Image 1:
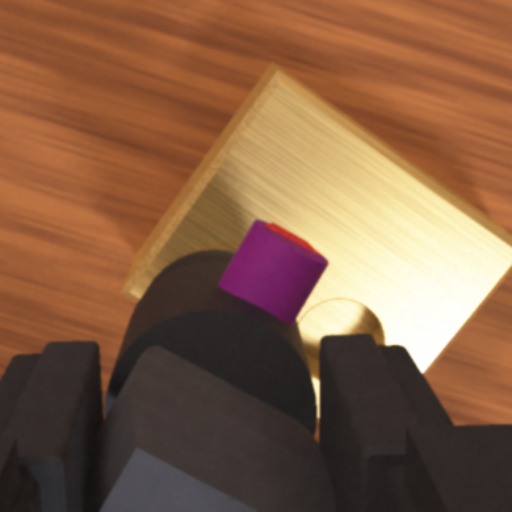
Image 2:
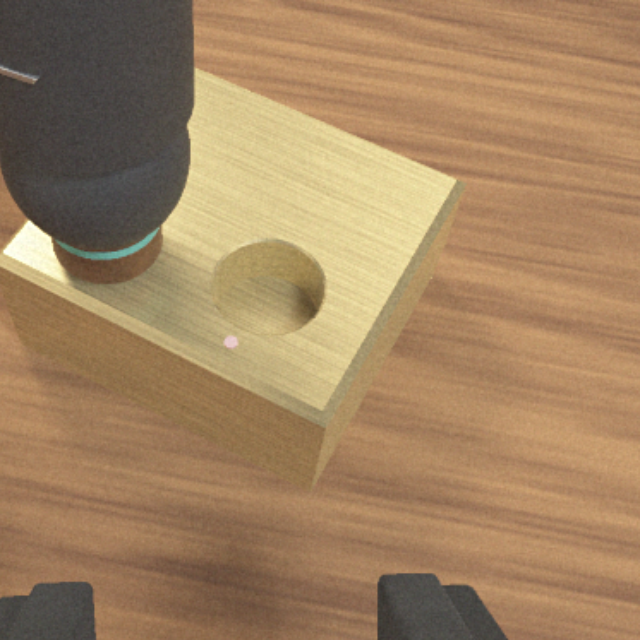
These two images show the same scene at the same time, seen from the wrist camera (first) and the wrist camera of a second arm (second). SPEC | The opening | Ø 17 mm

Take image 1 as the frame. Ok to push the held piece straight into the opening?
No. Tilt the held piece's rear end 3.5° farther from the camera, pivoting on its tip. Move the held piece 22.3 mm right and 12.5 mm farther from the camera. Then slide it straight in.
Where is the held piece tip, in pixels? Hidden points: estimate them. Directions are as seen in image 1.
[215, 296]
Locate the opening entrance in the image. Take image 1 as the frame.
[339, 342]
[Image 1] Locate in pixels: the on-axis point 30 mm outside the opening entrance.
[361, 416]
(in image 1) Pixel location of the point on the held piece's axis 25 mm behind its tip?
[213, 339]
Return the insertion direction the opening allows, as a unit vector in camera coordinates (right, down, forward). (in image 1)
[0.03, -0.22, 0.98]
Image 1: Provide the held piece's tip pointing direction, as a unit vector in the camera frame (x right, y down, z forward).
[0.01, -0.16, 0.99]
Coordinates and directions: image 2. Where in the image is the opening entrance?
[268, 285]
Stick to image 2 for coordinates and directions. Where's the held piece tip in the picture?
[108, 243]
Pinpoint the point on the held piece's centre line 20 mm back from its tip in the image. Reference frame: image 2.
[94, 145]
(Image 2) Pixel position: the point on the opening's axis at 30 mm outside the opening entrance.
[280, 145]
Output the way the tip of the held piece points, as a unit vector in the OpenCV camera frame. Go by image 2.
[-0.03, 0.50, 0.87]
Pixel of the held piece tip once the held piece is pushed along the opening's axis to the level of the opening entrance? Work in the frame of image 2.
[108, 246]
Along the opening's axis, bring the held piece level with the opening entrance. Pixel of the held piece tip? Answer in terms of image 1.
[215, 294]
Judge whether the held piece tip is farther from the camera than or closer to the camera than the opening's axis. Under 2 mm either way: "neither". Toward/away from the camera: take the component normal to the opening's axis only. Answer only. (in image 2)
Farther
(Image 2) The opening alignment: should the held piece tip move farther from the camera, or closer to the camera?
Closer
